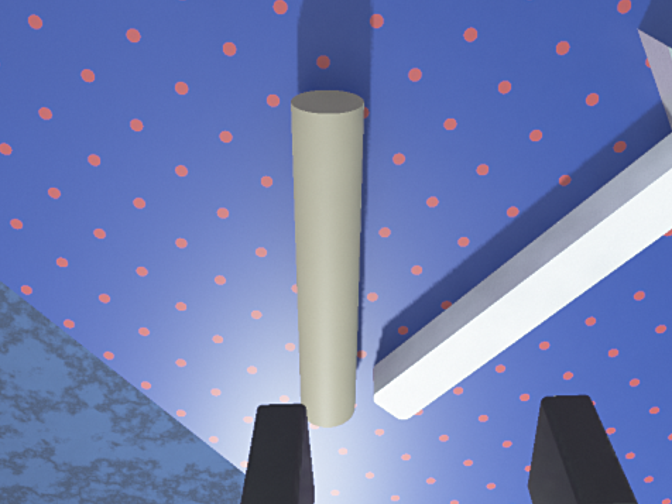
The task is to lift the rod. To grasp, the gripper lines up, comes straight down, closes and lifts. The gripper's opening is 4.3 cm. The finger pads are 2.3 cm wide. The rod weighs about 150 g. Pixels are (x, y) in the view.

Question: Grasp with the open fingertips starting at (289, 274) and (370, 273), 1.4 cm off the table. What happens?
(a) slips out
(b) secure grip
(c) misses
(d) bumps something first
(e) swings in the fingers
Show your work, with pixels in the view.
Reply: Way in: clear.
The fingers overlap it by 1.9 cm from their tips.
Width at the pads: 3.3 cm
Once gripped, the pads press on it head-on.
Weight: about 150 g
Center of mass: (327, 276), 0.0 cm horizontally from the middle of where it's gripped
The pads can hold that.
Answer: b
